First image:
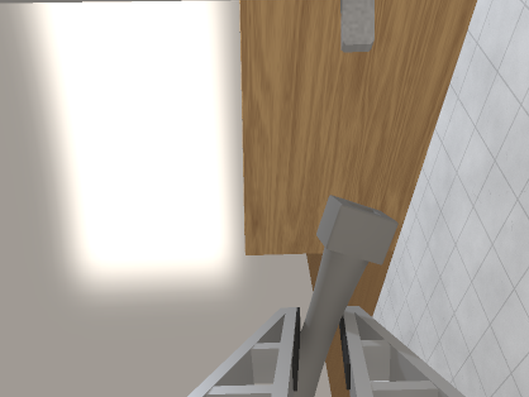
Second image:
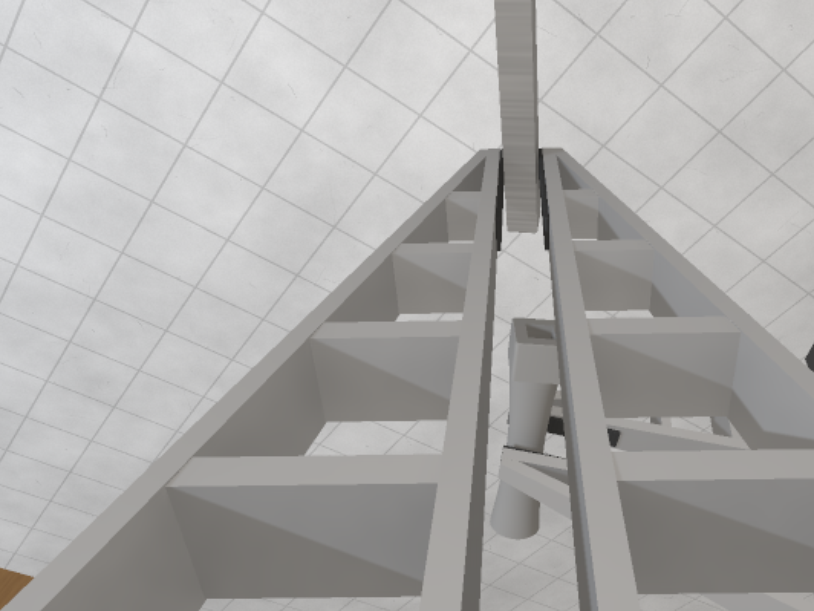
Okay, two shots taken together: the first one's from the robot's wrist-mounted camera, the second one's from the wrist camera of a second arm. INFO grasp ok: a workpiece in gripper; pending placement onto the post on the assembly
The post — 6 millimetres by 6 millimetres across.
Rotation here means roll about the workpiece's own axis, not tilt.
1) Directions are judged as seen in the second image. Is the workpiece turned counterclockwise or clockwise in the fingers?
counterclockwise
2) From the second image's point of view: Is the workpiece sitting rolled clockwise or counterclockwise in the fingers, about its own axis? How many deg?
10.3 deg counterclockwise
